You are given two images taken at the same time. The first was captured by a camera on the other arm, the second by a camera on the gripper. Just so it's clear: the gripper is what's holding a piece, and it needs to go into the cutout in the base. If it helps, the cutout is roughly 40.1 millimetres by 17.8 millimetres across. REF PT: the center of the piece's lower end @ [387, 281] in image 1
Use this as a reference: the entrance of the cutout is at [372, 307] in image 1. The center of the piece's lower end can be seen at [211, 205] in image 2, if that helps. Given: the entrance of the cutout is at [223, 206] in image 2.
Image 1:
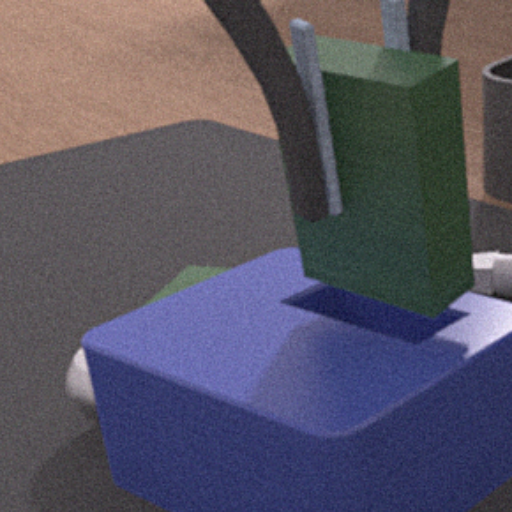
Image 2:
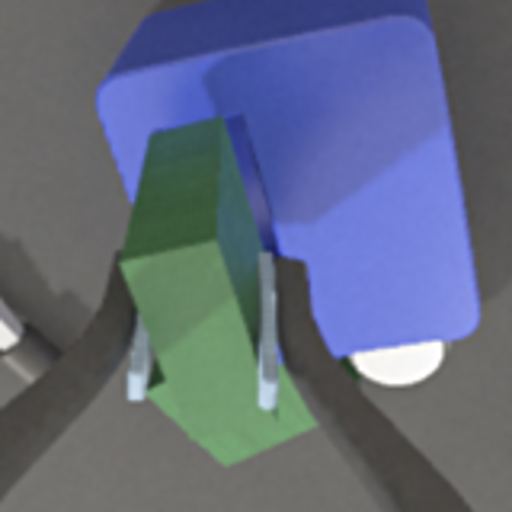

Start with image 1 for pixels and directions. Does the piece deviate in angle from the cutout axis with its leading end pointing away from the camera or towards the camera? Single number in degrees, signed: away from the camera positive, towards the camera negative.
7
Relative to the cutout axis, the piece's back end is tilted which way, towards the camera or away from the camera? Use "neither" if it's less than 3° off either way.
towards
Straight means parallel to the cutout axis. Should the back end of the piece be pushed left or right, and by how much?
Right, 4°
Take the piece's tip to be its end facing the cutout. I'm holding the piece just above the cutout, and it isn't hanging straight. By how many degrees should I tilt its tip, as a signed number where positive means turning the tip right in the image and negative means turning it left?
-4°
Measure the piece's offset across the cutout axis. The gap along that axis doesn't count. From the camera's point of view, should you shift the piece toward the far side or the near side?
The far side
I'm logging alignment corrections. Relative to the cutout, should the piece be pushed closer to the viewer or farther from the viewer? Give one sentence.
It should be pushed farther from the viewer.
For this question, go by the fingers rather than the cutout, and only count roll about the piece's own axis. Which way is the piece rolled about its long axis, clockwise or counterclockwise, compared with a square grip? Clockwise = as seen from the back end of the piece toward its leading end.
counterclockwise
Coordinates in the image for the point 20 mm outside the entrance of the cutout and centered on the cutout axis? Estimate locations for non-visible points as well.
[366, 223]
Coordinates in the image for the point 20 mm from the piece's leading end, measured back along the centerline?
[376, 198]
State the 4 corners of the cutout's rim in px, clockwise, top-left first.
[283, 301], [334, 277], [465, 314], [416, 342]
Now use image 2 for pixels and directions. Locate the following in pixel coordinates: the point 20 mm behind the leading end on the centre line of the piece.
[208, 255]
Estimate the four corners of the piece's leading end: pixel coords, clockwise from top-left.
[149, 133], [222, 115], [270, 271], [202, 286]
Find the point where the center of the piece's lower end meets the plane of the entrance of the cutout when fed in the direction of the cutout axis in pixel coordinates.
[217, 186]
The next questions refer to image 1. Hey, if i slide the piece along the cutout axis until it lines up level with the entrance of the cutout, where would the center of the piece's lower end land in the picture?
[389, 312]
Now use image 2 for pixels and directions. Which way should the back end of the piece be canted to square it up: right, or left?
It should be canted left.
